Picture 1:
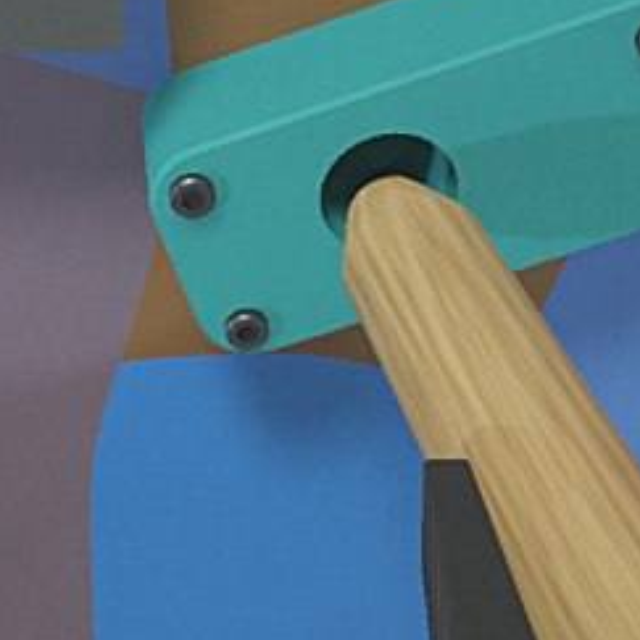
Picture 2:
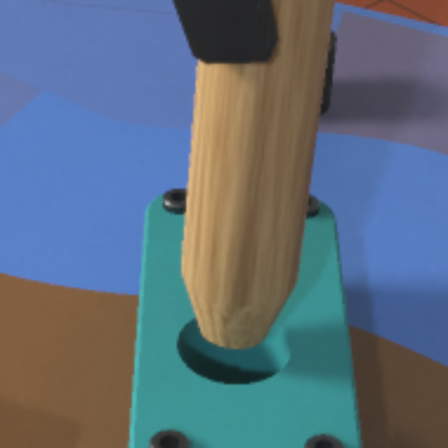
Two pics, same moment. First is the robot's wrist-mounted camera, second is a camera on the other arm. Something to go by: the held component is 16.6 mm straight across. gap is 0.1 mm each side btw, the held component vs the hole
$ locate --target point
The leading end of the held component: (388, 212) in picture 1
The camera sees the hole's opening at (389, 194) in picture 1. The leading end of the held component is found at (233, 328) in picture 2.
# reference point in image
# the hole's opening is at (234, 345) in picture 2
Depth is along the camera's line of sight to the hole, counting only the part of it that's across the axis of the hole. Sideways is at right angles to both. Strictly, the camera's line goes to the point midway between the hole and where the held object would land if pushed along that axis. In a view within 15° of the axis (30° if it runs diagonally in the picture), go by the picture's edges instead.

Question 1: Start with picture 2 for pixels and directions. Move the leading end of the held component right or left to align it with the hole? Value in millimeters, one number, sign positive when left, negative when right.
0
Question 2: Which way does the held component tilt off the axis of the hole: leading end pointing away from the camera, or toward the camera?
toward
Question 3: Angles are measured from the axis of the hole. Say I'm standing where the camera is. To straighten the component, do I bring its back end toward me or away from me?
Toward
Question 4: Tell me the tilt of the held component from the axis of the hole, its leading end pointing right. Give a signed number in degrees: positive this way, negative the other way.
-1.9
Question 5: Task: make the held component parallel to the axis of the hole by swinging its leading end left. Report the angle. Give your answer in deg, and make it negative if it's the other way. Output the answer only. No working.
-1.9
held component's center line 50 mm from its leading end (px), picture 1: (561, 521)
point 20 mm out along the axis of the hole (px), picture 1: (426, 291)
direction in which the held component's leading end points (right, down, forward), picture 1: [-0.20, -0.46, 0.86]
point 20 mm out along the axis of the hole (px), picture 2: (241, 237)
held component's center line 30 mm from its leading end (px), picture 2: (253, 146)
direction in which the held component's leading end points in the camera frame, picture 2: [-0.08, 0.85, 0.52]
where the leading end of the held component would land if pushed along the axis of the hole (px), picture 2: (232, 349)
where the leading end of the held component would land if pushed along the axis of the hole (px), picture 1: (381, 195)
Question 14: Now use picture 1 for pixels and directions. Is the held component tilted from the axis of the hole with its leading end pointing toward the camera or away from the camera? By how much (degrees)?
toward, 2.4 degrees
